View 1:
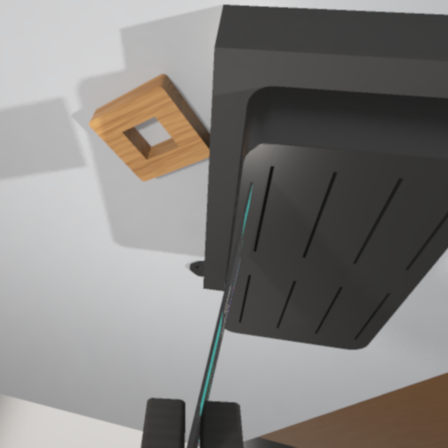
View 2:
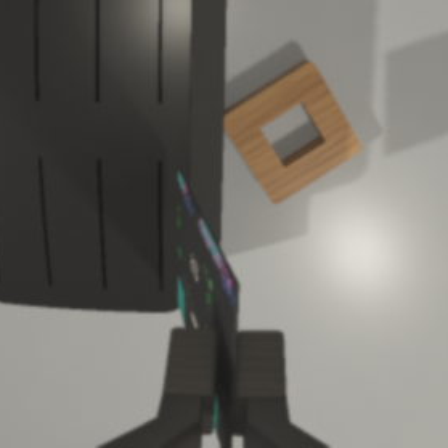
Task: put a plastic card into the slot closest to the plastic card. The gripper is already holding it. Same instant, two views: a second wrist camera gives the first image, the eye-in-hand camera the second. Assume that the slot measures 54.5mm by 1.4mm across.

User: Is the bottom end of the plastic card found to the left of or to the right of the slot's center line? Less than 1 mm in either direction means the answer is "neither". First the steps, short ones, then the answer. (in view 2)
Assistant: Tip at (179, 241), slot at (160, 229)
Gap along the axis ≈ 8.2 mm
Pushed straight in, it lands at (179, 231)
Its miss has a component of 19.0 px right
Scale that way ≈ 2.69 px/mm
Offset = 19.0 / 2.69 = 7.1 mm
Answer: Right

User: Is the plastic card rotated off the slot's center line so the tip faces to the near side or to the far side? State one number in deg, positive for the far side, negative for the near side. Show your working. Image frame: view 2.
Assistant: If it were straight, the plastic card would be seen about 26° from end-on
It's seen about 24° from end-on
Its tail end leans 26 - 24 = 2° to the near side, so its tip points to the far side
Answer: 2

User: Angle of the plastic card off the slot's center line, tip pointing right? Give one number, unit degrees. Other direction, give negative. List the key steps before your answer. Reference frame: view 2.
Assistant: Tip at (179, 241)
50 mm back along its center line: (203, 310)
If it were straight, that would be at (179, 318)
The difference has a component of 23.8 px right
At about 3.69 px/mm, that's 23.8 / 3.69 = 6.4 mm
Its tail end leans asin(6.4 / 50) = 7° that way, so its tip points left
Answer: -7
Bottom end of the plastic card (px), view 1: (244, 226)
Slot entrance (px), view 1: (262, 214)
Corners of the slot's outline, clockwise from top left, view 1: (270, 167), (274, 168), (256, 250), (253, 250)
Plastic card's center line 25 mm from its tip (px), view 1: (231, 282)
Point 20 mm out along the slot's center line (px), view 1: (261, 254)
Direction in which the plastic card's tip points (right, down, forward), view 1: [0.29, -0.72, 0.63]
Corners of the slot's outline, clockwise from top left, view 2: (157, 162), (161, 162), (163, 289), (159, 289)
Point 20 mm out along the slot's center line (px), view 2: (158, 253)
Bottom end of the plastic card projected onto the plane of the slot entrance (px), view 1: (245, 210)

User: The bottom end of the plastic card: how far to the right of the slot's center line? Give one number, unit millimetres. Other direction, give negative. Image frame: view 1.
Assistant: -6.9

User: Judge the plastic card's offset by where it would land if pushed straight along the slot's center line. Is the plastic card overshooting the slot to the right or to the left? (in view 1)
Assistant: left
